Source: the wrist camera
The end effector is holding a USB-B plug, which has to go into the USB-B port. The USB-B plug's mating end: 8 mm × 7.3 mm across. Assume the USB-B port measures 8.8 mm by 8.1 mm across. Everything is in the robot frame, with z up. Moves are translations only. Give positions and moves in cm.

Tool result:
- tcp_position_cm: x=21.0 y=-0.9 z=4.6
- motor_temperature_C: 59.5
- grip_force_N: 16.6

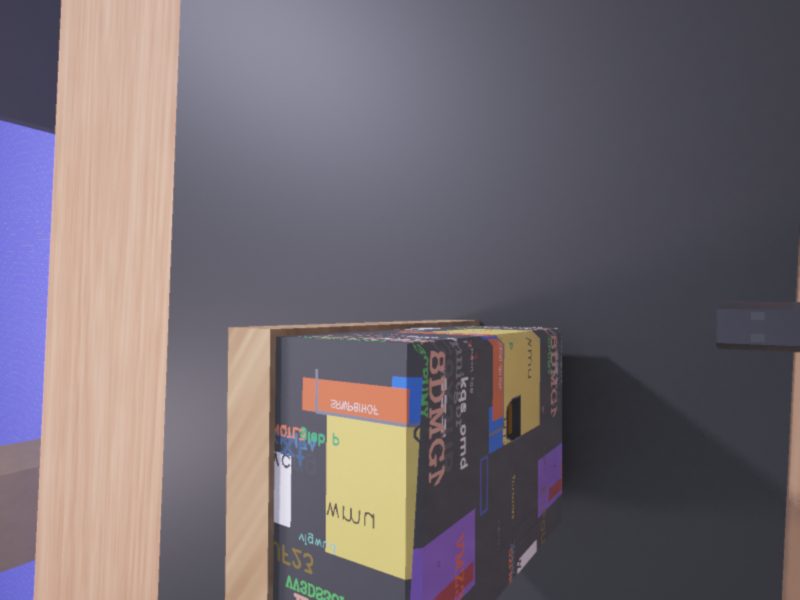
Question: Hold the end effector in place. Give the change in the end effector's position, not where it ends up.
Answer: x=0.0 y=0.0 z=0.0
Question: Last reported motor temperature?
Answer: 59.5 C
